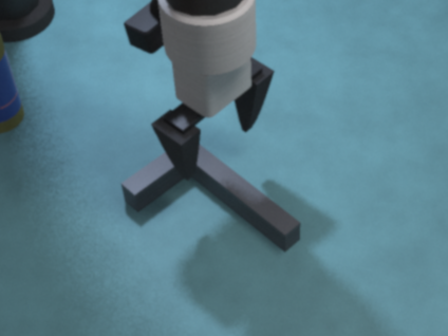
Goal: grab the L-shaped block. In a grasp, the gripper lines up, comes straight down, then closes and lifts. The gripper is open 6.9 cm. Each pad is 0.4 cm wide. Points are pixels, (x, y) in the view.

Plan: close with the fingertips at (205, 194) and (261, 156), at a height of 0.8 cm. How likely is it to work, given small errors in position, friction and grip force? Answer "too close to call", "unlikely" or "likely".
likely
